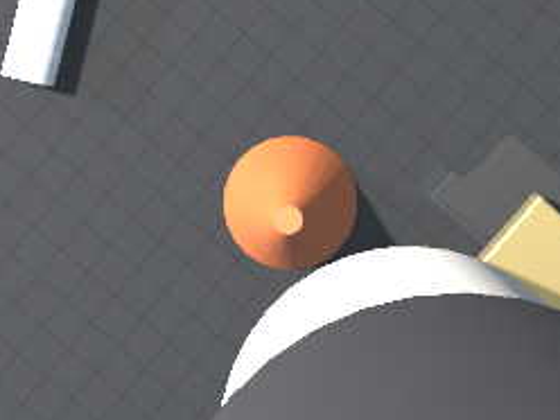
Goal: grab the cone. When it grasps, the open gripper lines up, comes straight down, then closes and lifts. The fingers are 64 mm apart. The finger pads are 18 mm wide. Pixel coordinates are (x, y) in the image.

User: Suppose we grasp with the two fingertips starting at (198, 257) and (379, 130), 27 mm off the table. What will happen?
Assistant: It's held firmly, and lifts cleanly.
